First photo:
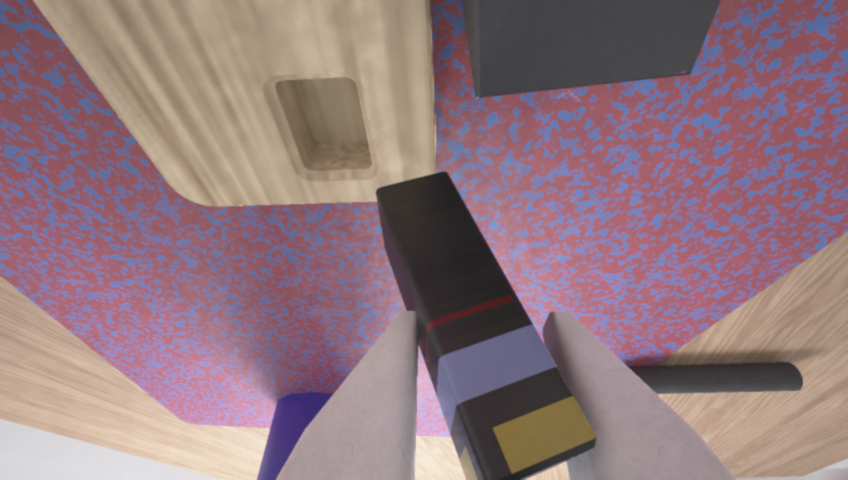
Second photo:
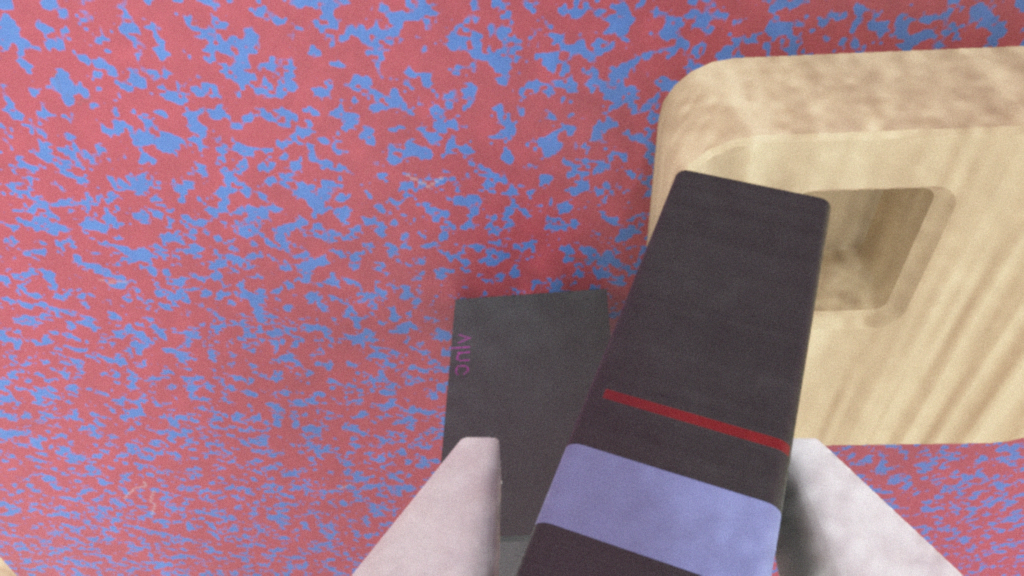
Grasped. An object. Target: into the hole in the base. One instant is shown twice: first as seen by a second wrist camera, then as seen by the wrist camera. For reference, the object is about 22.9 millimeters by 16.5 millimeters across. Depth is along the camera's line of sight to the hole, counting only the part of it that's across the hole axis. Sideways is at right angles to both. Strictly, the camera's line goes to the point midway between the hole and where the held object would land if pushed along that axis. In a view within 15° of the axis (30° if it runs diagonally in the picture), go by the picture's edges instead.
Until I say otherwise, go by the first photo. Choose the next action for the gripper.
Swing the object's rear end 20 degrees to the left, pivoting on its tip. Roll it 2 degrees anticlockwise, as seen from its rear end. Shift the object 23 mm to the left and 8 mm toward the viewer. Then push it straight in.
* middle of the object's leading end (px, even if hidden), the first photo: [413, 211]
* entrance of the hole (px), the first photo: [326, 133]
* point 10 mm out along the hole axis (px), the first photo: [317, 160]
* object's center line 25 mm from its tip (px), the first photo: [452, 300]
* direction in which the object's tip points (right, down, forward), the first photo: [-0.33, -0.75, 0.58]
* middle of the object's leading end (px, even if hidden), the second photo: [734, 258]
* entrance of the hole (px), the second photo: [847, 265]
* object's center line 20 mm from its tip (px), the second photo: [699, 384]
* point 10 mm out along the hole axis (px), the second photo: [867, 321]
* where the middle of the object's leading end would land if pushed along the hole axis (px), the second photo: [718, 190]
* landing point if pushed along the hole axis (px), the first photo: [414, 179]
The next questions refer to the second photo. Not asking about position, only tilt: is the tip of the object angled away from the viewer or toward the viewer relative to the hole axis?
away
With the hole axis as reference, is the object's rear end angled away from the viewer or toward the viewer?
toward
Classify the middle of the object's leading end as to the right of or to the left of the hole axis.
left
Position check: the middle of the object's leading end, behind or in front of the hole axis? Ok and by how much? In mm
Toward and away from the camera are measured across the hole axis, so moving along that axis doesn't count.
in front, 21 mm
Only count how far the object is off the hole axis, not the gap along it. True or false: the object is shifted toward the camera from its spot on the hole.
True
